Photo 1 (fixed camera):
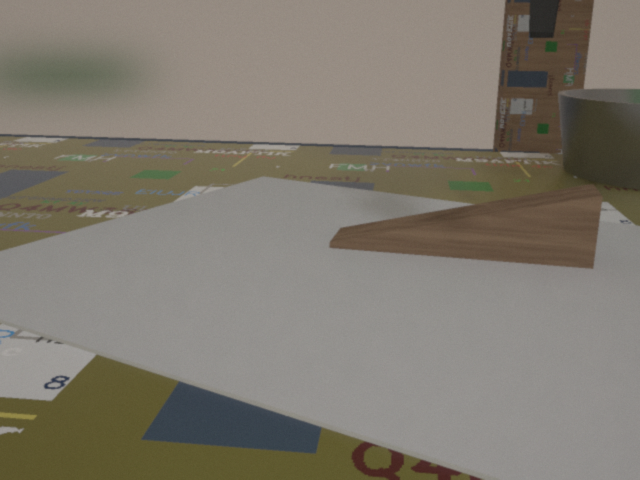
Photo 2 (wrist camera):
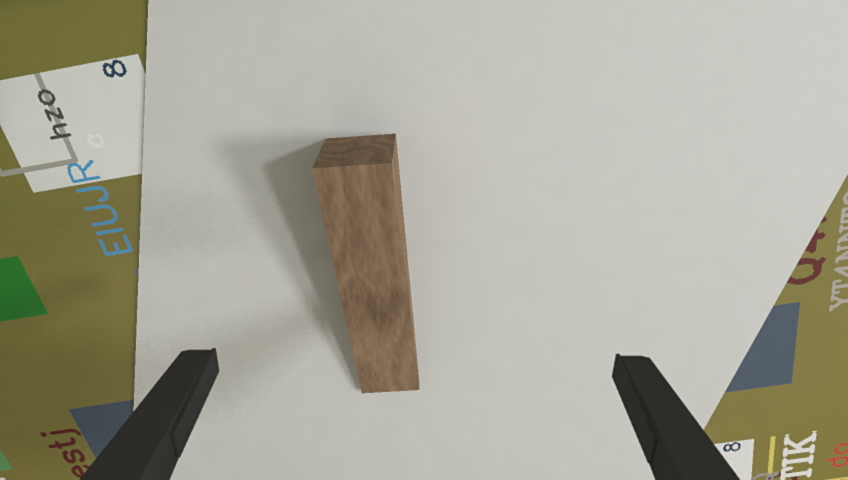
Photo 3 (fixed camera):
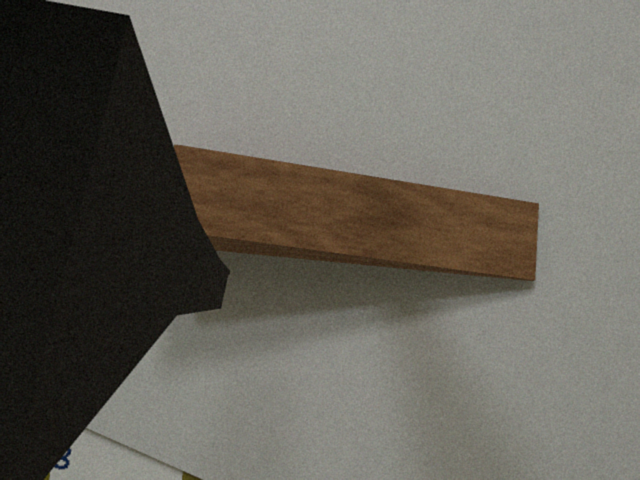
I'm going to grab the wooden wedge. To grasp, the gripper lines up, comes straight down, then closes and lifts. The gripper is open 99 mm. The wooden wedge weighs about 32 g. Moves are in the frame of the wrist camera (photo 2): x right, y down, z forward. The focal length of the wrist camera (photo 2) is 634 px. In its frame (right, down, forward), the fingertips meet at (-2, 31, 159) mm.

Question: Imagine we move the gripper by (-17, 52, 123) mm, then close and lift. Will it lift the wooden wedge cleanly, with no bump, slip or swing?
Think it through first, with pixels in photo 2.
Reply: Open fingertips: (269, 423) and (492, 426)
Their height above the table: 8 mm
Way in: clear.
Between the pads: nothing. They close 30 mm to the side of it.
Answer: No.
